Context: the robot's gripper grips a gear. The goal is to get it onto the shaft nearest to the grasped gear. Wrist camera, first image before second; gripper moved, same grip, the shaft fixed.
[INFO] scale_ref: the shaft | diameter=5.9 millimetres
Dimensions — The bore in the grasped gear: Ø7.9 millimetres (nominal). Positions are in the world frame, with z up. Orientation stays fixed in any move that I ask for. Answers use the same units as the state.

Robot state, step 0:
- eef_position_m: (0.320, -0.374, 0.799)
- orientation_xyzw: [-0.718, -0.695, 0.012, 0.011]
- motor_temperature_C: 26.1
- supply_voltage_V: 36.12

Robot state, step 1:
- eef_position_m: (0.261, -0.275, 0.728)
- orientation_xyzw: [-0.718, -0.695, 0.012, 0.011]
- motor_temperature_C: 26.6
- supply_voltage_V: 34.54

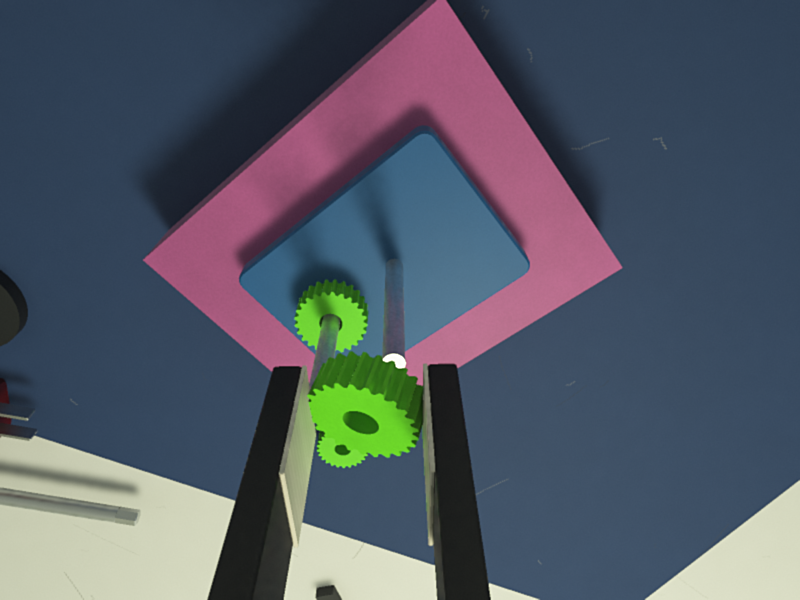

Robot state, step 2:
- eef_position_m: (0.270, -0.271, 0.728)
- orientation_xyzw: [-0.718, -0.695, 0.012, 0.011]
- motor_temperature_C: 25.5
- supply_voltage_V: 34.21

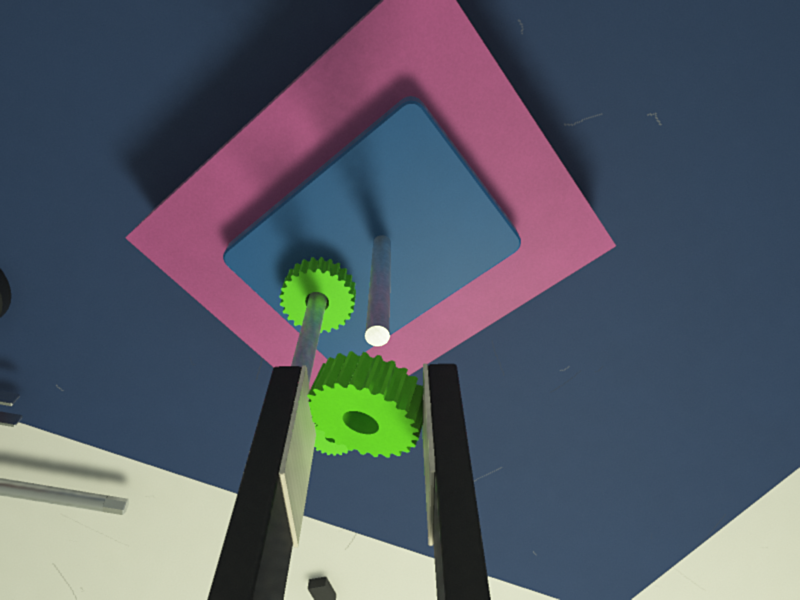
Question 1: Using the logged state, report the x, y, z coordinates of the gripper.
(0.270, -0.271, 0.728)
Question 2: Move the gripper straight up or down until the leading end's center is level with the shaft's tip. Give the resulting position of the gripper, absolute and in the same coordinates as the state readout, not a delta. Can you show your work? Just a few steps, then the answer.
Now at (0.270, -0.271, 0.728)
Move by (0.000, 0.000, -0.019)
x: 0.270 + 0.000 = 0.270
y: -0.271 + 0.000 = -0.271
z: 0.728 - 0.019 = 0.709
Answer: (0.270, -0.271, 0.709)
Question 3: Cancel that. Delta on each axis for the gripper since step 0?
(-0.050, 0.103, -0.071)
